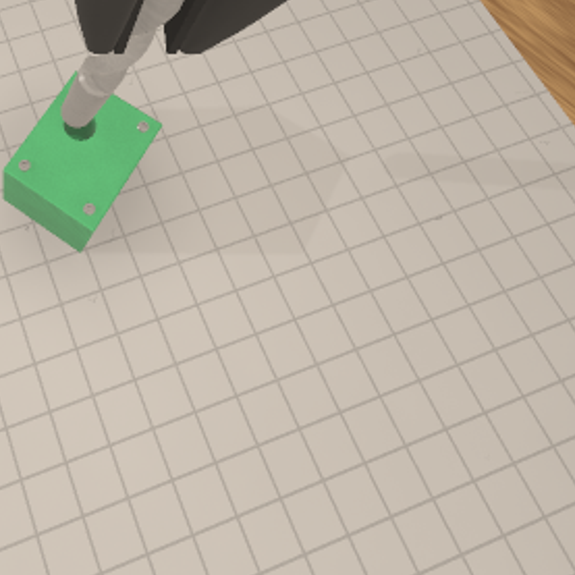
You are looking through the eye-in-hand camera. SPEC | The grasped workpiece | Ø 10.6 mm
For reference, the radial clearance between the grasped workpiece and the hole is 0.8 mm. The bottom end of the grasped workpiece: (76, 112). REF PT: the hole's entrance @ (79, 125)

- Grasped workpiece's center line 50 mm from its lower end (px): (101, 73)
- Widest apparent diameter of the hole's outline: 33 px
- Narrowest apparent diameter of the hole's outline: 31 px
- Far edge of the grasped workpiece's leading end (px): (80, 100)
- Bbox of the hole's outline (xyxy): [63, 109, 96, 140]
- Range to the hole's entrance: 22.8 cm
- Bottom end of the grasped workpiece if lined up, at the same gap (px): (87, 100)
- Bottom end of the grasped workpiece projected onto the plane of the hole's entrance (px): (70, 136)
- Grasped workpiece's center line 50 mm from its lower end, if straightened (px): (96, 38)

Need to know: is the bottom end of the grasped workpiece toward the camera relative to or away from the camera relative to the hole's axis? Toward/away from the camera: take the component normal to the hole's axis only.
Toward

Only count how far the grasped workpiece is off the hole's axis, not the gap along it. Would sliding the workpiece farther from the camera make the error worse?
No

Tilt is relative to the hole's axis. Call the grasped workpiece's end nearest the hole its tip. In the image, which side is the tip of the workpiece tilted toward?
Left

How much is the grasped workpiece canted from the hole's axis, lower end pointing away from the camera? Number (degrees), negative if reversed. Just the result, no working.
10

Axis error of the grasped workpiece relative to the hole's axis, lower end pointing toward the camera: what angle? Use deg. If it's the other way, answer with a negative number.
-10

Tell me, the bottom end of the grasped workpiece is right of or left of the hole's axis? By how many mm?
Left, 2 mm
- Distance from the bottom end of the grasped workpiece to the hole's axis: 6 mm
